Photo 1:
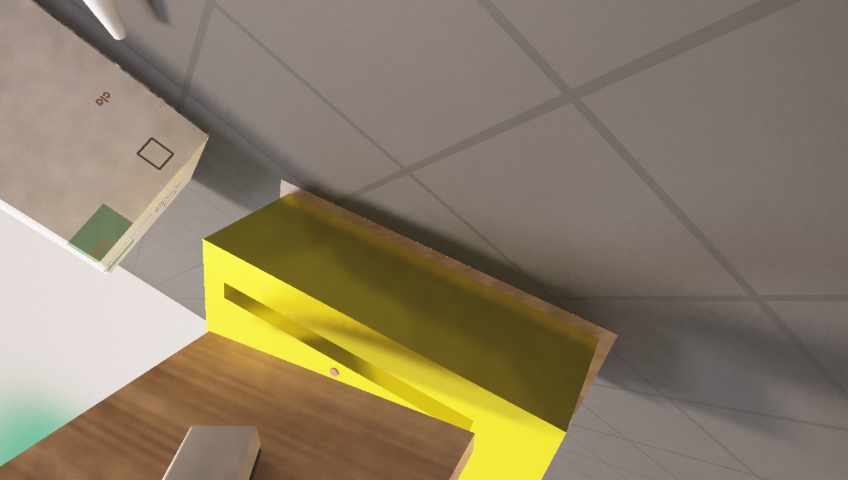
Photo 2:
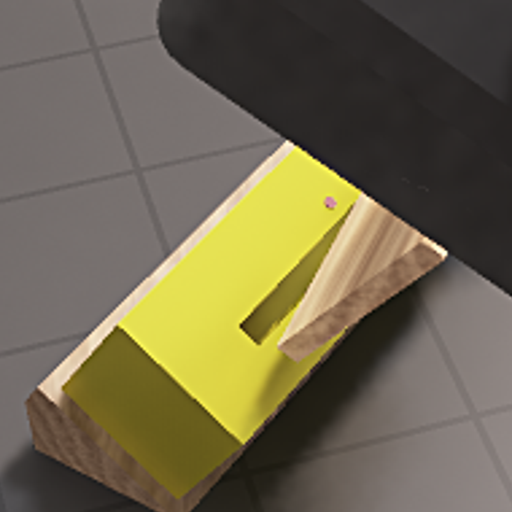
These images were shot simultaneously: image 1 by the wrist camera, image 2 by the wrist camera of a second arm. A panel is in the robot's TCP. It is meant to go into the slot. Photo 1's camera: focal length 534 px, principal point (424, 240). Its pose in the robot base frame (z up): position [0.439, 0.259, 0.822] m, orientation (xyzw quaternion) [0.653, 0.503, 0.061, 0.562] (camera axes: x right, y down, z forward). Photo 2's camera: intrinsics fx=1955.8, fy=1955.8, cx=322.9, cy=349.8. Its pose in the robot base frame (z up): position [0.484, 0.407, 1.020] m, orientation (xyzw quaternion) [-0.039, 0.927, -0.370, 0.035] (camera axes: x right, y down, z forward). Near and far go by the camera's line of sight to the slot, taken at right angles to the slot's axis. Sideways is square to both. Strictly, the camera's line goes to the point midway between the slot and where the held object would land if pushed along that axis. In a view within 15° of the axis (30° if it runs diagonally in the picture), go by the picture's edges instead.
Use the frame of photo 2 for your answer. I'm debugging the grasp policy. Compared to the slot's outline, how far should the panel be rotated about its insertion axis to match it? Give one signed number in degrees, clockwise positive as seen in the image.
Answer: 12°
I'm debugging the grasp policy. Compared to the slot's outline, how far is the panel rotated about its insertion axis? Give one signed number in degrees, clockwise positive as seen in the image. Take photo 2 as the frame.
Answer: -12°
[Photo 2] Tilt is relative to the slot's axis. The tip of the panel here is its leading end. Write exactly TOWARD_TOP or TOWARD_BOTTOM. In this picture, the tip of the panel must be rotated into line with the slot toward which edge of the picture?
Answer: TOWARD_BOTTOM
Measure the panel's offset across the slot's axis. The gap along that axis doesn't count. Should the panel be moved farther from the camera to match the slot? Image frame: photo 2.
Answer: Yes
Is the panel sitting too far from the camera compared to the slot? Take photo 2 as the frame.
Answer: No
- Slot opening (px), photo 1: (337, 353)
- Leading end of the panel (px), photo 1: (327, 384)
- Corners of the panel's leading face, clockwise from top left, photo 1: (210, 330), (475, 432), (473, 450), (212, 346)
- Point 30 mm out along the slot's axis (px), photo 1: (218, 472)
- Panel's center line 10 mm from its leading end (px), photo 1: (291, 419)
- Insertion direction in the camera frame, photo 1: [0.46, -0.42, 0.79]
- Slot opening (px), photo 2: (352, 225)
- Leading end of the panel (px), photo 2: (361, 216)
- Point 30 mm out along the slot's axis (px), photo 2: (442, 138)
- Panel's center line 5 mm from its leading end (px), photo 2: (377, 204)
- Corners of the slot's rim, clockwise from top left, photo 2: (436, 116), (455, 134), (258, 346), (237, 326)
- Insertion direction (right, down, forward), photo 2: [-0.43, 0.37, 0.83]
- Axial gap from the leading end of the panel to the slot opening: 7.0 mm
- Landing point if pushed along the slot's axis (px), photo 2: (341, 235)
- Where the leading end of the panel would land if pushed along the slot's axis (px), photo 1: (349, 360)
